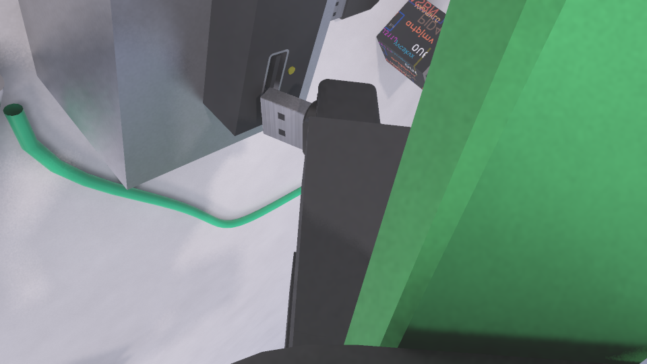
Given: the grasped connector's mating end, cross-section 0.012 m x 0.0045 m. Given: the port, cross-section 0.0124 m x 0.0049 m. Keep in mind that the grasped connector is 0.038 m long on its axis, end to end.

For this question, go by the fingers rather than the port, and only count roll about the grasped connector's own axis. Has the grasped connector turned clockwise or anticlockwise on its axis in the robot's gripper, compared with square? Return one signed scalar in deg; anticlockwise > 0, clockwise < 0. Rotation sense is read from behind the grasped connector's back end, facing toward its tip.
+9.3
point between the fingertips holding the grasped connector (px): [340, 126]
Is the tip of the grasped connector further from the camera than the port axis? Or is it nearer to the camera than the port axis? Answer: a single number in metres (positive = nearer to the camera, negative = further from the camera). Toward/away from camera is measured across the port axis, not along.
-0.005
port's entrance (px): [274, 75]
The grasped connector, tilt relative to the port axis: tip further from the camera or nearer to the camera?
nearer
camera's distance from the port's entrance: 10.9 cm
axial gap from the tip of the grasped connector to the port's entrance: 0.002 m
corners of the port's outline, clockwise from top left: [270, 55], [287, 50], [277, 93], [261, 99]
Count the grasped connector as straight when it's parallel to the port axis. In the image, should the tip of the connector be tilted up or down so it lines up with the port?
up
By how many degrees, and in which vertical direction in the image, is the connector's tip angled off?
20.5° down
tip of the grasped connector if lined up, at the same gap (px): [279, 80]
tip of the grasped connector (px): [265, 110]
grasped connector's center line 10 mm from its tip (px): [302, 125]
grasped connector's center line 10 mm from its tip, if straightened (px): [292, 136]
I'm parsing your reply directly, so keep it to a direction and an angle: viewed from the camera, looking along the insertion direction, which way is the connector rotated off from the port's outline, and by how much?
counterclockwise 10.0°
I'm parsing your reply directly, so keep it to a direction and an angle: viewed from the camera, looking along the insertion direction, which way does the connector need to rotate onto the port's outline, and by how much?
clockwise 10.0°
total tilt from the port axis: 21.2°
